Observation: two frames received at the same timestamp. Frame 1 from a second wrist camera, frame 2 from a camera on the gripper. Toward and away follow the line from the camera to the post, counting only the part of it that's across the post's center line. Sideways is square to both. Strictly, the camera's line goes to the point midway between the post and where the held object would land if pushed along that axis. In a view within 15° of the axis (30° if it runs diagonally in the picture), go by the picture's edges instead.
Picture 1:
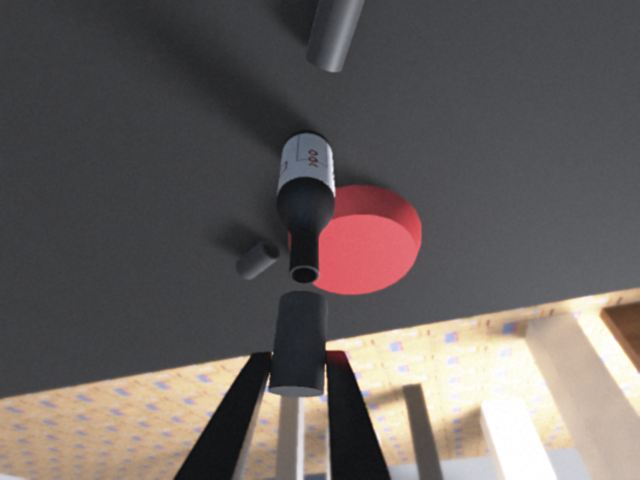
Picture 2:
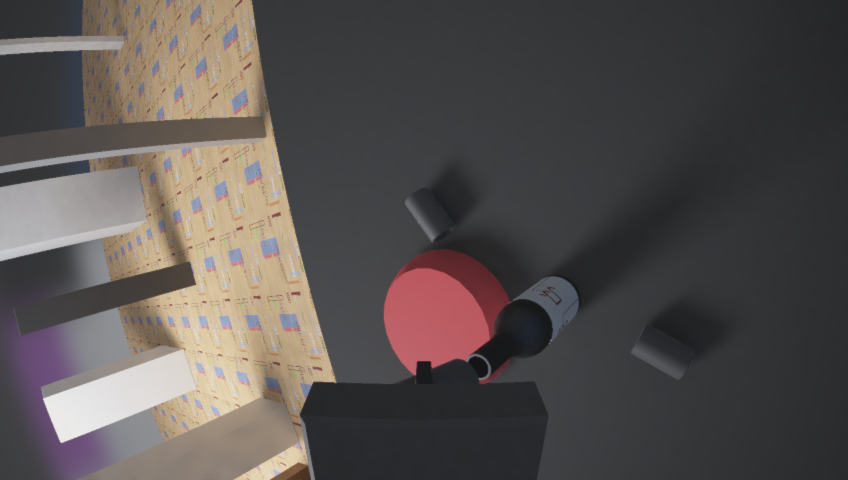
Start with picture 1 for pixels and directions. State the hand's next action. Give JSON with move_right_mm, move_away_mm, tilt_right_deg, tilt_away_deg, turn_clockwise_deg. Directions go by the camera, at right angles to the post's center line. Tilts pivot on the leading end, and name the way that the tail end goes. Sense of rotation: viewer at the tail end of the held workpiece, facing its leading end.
{"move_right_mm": 0.0, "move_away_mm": 0.1, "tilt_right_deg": 3, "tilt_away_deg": -10, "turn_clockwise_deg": 0}
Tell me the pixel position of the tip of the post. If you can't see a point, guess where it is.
(304, 275)
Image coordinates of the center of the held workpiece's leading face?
(303, 301)
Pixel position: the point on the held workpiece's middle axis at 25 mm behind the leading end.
(297, 379)
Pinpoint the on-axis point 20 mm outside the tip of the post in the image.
(302, 324)
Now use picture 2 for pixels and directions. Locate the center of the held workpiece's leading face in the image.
(462, 380)
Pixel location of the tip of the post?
(478, 367)
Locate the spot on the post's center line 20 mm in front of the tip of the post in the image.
(448, 391)
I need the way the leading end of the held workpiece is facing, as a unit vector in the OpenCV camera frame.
[0.72, -0.10, 0.68]
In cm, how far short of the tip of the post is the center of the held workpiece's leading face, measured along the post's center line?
1.11 cm
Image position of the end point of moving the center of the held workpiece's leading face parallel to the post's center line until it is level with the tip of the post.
(478, 367)
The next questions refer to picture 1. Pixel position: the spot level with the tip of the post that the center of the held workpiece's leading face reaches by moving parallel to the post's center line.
(304, 275)
